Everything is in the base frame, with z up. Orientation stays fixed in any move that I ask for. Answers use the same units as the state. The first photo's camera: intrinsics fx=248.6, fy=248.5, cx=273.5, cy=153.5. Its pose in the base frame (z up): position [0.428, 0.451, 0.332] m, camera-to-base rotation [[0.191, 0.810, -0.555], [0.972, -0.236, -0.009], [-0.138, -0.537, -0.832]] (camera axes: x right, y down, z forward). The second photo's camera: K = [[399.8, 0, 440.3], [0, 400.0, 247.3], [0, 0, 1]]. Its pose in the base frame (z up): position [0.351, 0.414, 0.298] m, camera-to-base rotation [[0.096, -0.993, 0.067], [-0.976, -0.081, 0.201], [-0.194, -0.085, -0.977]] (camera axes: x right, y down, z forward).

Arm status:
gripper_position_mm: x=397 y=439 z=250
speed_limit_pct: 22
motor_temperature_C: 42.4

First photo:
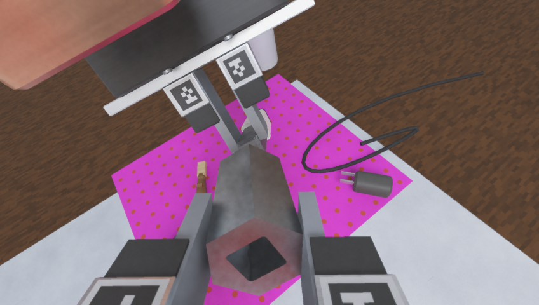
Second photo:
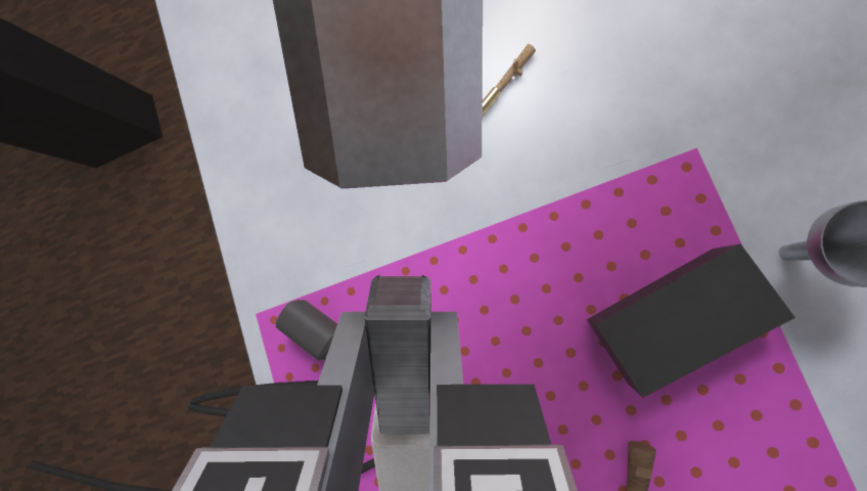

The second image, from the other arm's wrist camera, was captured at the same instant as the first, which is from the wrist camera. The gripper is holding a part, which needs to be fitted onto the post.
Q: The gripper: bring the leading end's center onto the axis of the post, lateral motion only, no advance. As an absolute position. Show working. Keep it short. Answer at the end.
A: Now at x=397 y=439 z=250
Move by x=-3 y=-1 z=3
x: 397 - 3 = 394
y: 439 - 1 = 438
z: 250 + 3 = 253
Answer: x=394 y=438 z=253
